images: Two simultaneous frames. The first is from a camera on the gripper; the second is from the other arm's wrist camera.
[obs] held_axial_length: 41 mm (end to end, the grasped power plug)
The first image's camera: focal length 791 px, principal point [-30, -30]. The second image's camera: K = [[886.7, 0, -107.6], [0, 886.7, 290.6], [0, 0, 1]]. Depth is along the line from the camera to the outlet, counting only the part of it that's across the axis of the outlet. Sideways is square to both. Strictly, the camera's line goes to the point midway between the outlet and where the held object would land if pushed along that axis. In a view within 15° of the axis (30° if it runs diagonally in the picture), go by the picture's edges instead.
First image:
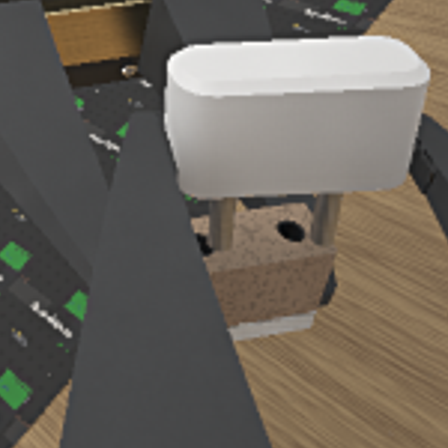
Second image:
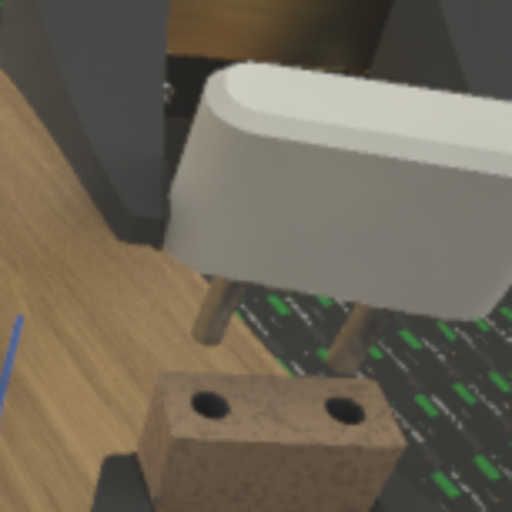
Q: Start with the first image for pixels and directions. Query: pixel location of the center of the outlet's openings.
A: [246, 237]
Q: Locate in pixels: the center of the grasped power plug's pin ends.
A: [270, 242]
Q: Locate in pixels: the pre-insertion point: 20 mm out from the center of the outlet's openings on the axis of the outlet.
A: [266, 163]
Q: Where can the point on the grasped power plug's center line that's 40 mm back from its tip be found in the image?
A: [296, 64]
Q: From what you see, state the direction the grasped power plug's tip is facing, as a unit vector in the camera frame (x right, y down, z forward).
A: [0.06, 0.89, 0.45]
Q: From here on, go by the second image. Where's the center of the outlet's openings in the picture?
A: [277, 407]
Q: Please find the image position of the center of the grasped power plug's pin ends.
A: [271, 351]
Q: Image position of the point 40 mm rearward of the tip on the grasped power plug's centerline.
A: [394, 118]
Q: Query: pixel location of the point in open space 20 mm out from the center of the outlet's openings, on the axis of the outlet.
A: [320, 302]
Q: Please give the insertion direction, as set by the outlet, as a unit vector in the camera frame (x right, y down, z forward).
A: [0.00, 0.76, 0.65]
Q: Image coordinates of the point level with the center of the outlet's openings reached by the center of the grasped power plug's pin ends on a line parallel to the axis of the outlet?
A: [261, 377]
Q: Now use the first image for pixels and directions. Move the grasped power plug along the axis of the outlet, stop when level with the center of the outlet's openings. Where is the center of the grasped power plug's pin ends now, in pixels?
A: [264, 261]
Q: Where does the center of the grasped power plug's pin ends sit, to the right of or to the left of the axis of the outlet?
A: right
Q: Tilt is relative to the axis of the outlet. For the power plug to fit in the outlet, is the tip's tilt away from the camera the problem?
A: No
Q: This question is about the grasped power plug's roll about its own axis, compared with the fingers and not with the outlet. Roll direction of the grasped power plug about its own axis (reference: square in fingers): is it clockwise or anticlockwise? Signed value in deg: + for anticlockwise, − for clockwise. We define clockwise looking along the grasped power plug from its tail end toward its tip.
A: -0.3
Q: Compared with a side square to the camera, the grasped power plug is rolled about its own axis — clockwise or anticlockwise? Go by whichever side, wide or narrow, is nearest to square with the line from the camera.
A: anticlockwise
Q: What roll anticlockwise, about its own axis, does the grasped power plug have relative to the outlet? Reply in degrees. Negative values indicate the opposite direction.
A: -10.4
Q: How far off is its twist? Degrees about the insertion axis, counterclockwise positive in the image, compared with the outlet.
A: -10.4
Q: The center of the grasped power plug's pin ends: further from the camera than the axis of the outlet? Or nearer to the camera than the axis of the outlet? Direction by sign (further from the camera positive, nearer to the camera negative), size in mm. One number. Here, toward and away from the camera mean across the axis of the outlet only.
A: -4.4
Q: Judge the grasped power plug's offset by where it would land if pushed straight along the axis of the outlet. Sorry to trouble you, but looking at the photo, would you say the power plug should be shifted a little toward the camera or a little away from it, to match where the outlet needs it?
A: away
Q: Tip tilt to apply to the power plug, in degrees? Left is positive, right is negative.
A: +5.1°
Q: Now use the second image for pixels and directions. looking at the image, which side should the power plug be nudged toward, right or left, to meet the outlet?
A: right
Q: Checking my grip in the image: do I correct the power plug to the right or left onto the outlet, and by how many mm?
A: Right, 3.4 mm
